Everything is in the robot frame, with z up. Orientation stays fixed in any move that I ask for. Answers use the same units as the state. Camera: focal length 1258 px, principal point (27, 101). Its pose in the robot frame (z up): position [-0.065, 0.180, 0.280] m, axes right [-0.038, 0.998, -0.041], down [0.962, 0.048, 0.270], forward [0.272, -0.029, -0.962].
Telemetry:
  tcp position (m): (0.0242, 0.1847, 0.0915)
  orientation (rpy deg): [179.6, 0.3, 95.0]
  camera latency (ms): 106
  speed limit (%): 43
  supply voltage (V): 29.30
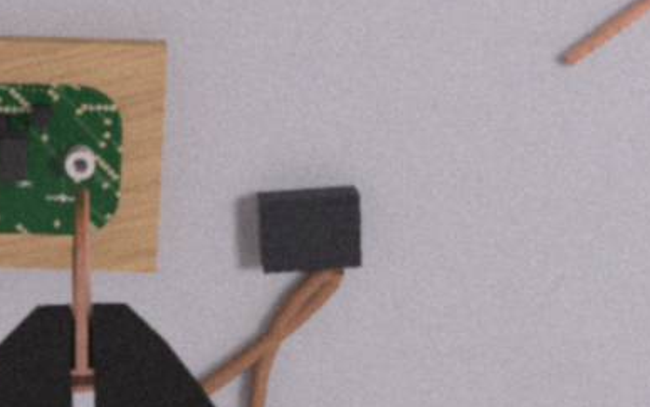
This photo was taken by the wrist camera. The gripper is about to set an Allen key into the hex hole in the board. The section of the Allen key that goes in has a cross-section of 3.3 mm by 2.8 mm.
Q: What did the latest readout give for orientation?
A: [179.6, 0.3, 95.0]
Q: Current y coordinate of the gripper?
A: 0.1847 m
